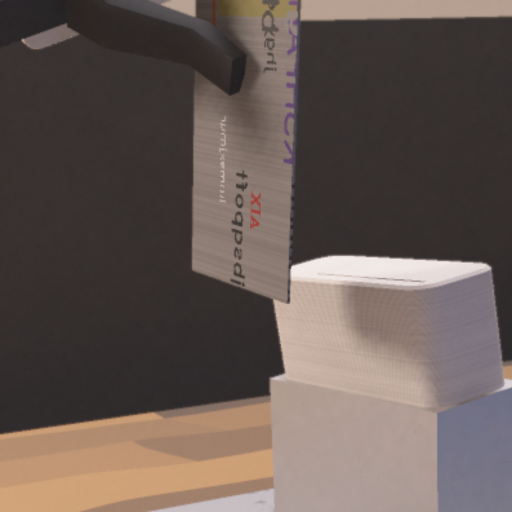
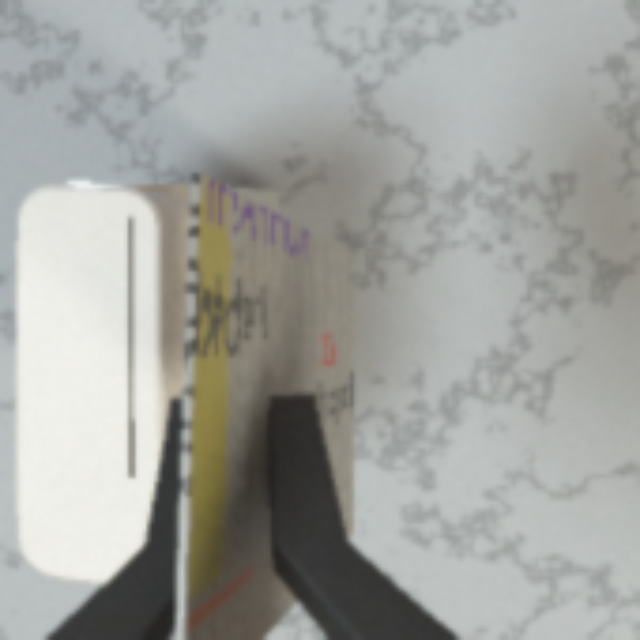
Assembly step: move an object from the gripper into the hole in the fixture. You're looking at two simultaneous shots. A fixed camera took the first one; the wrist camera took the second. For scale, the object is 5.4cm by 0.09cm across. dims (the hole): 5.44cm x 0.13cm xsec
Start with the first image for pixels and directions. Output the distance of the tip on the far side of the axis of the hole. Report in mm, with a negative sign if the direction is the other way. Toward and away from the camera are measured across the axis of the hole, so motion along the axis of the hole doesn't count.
-15.7

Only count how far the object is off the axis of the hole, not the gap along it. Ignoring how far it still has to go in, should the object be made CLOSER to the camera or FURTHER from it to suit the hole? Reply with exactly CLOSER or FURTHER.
FURTHER

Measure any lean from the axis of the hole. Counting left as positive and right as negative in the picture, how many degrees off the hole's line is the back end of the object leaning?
-11°

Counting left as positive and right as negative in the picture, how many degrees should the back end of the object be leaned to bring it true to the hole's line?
11°

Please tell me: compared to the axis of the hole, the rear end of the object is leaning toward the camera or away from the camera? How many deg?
2° toward

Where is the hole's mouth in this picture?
(368, 277)

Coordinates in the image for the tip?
(238, 286)

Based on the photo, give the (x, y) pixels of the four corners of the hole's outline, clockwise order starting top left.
(317, 274), (320, 273), (424, 281), (421, 282)

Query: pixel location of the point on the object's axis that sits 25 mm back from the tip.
(240, 200)

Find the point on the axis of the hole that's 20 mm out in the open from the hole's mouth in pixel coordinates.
(358, 211)

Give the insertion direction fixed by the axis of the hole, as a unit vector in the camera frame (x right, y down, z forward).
[0.20, 0.94, 0.28]

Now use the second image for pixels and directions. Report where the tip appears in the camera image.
(351, 394)

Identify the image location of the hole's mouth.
(130, 350)

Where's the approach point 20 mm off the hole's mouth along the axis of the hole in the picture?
(99, 365)

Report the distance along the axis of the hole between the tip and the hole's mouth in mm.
7.0 mm

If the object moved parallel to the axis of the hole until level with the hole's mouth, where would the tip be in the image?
(352, 386)

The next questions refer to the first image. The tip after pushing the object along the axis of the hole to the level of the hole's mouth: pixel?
(242, 309)
